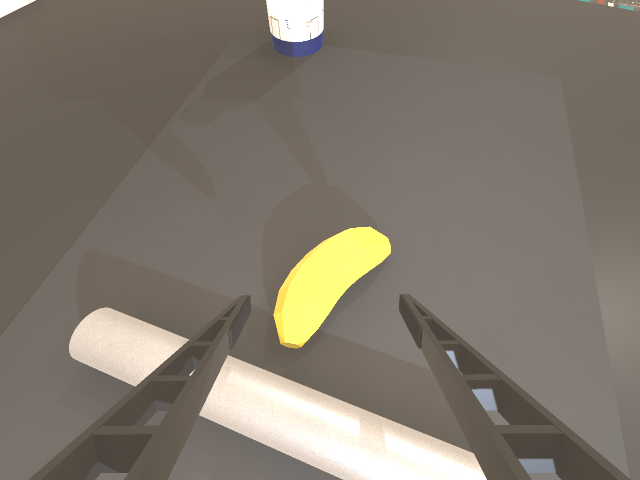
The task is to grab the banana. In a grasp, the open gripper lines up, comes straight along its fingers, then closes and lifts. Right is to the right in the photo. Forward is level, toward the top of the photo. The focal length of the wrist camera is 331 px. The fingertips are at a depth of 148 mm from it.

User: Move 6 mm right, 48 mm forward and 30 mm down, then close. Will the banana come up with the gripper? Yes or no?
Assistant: No

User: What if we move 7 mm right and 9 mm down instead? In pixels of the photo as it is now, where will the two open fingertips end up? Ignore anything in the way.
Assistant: (268, 310) and (409, 309)

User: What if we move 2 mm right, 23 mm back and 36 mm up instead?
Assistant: (228, 331) and (437, 330)
